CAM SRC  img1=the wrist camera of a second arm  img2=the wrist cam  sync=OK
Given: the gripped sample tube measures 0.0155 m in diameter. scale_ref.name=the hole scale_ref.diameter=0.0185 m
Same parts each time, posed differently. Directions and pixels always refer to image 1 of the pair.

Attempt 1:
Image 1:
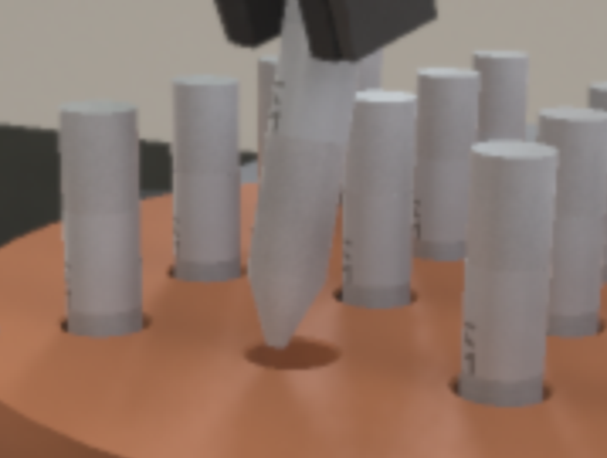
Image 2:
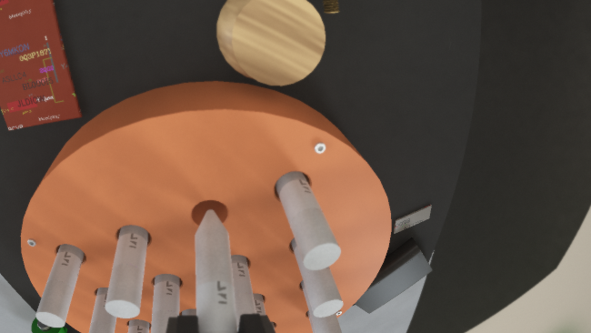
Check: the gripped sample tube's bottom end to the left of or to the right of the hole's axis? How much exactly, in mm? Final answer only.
Left, 3 mm

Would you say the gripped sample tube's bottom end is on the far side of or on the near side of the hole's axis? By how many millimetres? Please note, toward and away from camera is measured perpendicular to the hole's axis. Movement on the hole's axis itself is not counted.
Near side, 3 mm

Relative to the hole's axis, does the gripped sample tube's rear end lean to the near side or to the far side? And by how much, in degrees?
Far side, 7°

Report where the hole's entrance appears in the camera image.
(292, 352)

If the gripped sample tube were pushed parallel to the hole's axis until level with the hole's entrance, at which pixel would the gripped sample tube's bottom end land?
(275, 357)

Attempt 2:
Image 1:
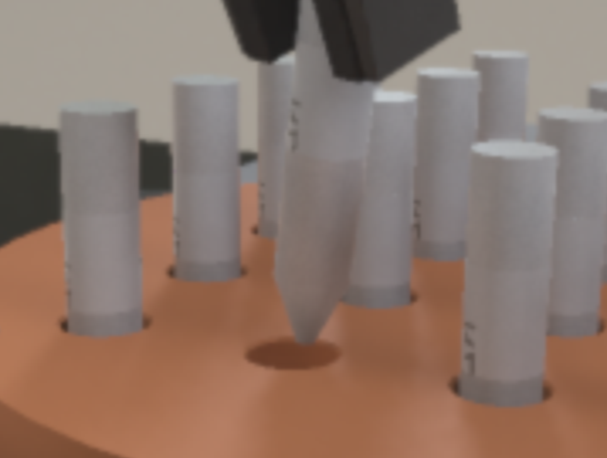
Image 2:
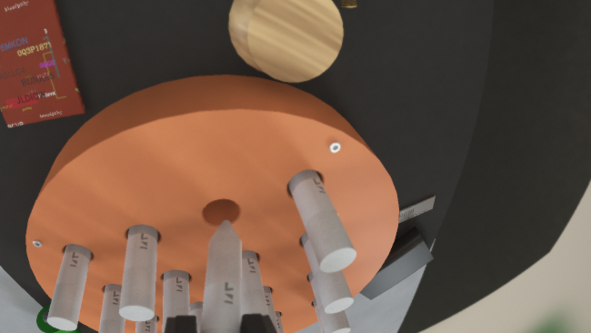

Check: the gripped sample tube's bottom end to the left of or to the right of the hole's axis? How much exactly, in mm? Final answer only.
Right, 3 mm

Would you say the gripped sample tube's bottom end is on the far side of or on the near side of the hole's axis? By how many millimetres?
Far side, 6 mm

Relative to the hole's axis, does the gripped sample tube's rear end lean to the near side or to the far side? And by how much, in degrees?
Near side, 7°

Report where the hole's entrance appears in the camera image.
(292, 352)

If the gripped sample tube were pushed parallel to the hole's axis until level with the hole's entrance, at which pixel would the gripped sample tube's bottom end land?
(305, 342)

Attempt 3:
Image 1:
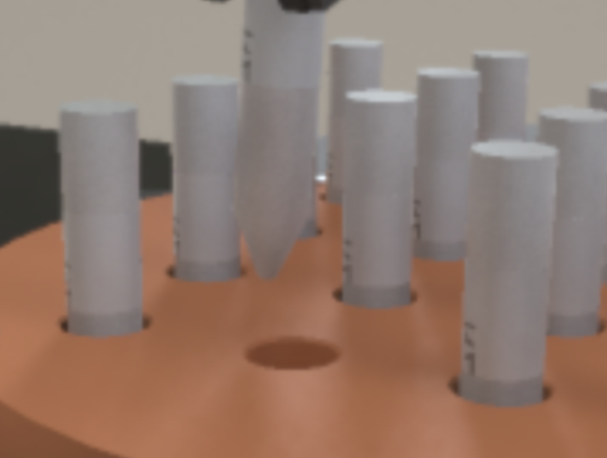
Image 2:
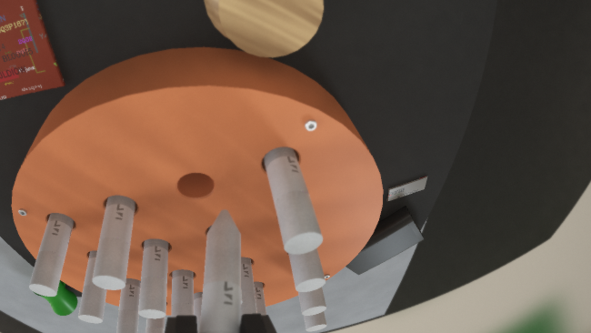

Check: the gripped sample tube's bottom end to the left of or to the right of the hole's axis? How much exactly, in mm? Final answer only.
Left, 5 mm

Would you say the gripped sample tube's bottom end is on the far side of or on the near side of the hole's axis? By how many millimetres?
Far side, 14 mm

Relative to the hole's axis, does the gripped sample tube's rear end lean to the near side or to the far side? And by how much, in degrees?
Near side, 4°

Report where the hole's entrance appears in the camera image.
(292, 352)

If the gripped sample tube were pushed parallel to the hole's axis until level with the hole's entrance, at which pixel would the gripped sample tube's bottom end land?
(266, 329)

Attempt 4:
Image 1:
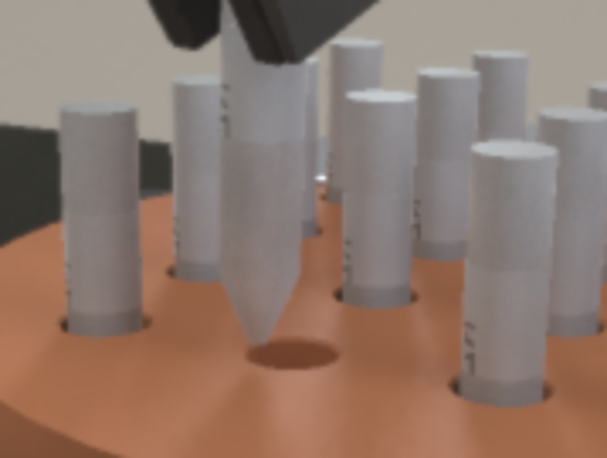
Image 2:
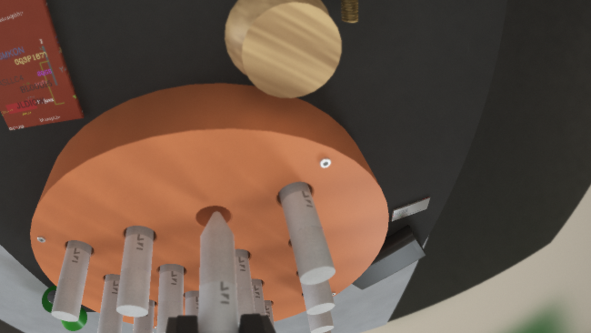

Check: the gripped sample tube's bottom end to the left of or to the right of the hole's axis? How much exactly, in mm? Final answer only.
Left, 7 mm

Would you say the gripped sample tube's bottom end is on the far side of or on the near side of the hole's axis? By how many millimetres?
Near side, 5 mm

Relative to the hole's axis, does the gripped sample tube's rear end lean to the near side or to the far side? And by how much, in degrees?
Near side, 2°

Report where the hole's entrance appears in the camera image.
(292, 352)

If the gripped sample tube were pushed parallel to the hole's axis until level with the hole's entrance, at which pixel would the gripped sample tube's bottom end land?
(257, 360)
